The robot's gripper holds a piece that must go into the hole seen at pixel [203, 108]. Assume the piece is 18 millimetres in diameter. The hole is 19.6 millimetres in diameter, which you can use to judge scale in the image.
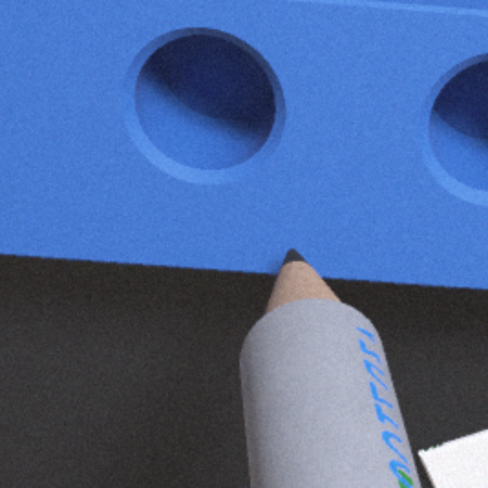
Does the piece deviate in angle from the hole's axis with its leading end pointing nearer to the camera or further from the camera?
further

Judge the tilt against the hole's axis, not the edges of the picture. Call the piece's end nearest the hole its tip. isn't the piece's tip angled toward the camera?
no

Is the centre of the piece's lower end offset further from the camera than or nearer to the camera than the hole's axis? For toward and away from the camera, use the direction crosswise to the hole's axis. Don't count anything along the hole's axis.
further

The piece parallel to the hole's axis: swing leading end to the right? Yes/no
yes

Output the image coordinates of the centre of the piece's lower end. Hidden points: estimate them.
[292, 254]

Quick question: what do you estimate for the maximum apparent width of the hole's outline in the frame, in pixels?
146

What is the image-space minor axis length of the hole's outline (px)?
132

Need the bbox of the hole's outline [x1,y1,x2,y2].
[132, 38, 274, 174]

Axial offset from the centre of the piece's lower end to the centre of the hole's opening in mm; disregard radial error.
4 mm

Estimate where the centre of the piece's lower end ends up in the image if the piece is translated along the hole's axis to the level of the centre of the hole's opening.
[294, 243]
